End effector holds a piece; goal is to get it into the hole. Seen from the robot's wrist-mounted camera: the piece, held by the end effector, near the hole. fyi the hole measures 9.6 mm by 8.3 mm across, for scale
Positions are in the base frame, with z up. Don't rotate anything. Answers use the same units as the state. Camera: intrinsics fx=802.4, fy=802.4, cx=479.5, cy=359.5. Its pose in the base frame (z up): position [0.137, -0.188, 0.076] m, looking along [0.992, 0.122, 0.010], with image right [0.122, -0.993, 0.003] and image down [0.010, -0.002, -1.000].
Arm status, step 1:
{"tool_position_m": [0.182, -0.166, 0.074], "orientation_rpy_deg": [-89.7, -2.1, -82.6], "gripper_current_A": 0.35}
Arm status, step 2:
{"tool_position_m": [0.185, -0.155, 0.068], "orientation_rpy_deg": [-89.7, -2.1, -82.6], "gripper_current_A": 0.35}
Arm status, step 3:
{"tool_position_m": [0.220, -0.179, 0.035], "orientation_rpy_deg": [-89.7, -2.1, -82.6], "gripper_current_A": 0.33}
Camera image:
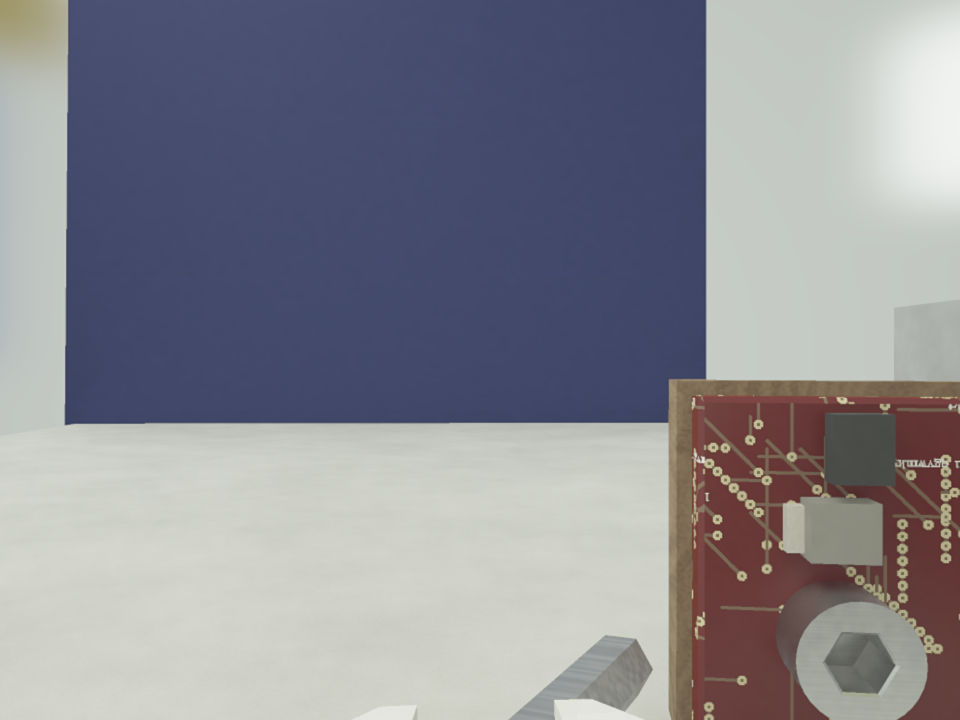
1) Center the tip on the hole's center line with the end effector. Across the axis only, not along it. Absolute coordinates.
[0.220, -0.213, 0.035]
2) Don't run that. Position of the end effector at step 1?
[0.182, -0.166, 0.074]
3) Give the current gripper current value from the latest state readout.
0.33 A
